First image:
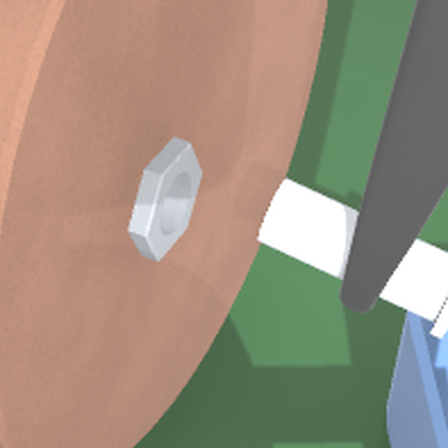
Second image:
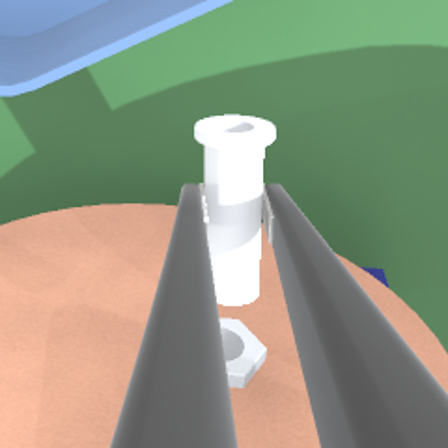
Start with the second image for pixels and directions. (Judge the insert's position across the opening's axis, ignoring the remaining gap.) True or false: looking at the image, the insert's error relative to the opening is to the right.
True

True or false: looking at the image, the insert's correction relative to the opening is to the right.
False

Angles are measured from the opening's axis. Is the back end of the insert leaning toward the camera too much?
No

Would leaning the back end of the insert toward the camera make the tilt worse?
No

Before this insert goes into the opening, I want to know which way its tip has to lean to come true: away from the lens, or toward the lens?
Away from the lens

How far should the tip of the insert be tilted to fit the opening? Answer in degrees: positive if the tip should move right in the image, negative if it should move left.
-6°

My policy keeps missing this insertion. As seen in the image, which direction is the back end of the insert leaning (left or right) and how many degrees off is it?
Left, 6 degrees

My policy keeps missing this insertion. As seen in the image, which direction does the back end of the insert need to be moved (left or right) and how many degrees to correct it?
Right, 6 degrees

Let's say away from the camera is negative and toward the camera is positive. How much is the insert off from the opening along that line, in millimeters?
+6 mm

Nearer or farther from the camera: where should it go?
farther

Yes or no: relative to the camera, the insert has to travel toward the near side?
No
